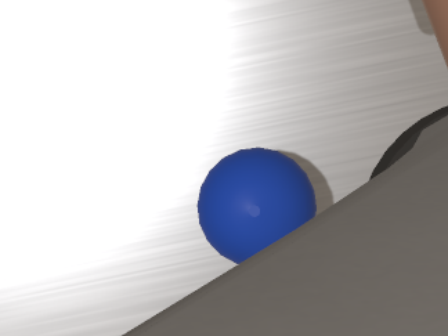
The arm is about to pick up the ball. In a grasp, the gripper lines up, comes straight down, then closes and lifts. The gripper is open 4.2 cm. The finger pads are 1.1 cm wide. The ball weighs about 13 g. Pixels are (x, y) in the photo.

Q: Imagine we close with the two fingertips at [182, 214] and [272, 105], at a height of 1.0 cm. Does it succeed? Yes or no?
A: No
